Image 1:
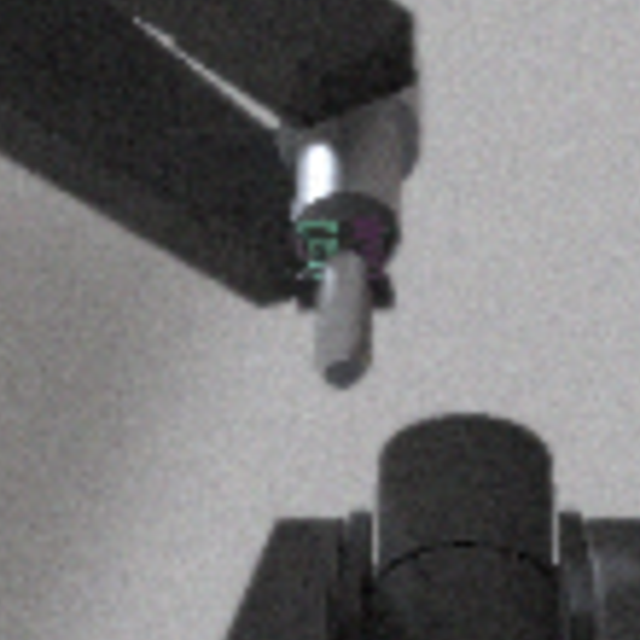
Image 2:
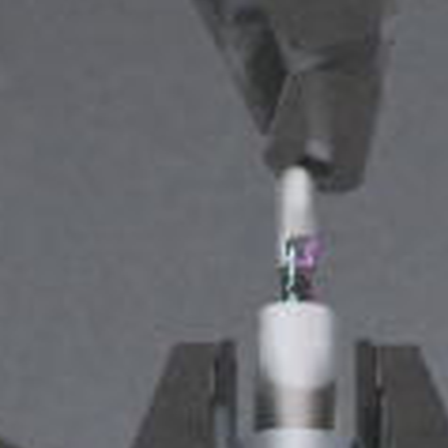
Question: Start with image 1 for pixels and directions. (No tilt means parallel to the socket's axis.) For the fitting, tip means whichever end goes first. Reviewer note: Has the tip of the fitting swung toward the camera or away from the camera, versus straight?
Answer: The tip has swung 14° toward the camera.
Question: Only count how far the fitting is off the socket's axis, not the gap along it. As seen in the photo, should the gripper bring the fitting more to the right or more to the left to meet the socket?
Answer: It should bring it more to the right.
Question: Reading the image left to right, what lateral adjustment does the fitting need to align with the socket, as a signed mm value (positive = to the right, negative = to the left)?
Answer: +10.5 mm
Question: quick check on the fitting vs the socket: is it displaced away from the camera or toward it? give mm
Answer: toward the camera, 2.4 mm
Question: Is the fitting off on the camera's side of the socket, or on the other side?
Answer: the camera's side
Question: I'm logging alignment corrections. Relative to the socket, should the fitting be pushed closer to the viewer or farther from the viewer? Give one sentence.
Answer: It should be pushed farther from the viewer.
